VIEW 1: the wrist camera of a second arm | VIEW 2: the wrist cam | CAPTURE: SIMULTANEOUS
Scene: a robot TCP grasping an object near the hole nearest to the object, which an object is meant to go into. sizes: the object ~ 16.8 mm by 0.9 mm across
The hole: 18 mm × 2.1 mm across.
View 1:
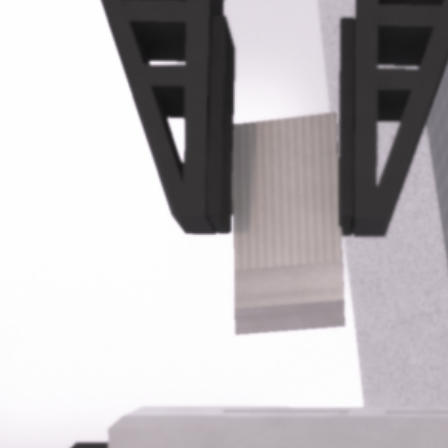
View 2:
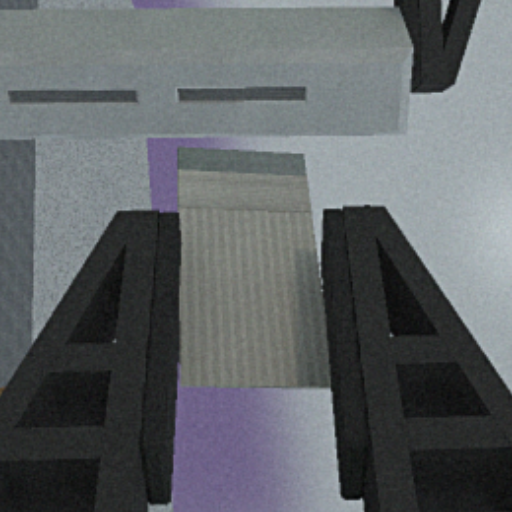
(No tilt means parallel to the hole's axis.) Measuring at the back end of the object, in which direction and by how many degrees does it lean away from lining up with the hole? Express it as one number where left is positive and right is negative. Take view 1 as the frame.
+2°

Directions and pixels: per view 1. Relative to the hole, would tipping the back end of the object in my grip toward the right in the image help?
Yes

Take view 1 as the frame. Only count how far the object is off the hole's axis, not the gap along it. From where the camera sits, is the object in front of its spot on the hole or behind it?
behind

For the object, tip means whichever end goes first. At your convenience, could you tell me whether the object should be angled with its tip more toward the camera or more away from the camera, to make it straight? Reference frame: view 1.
Away
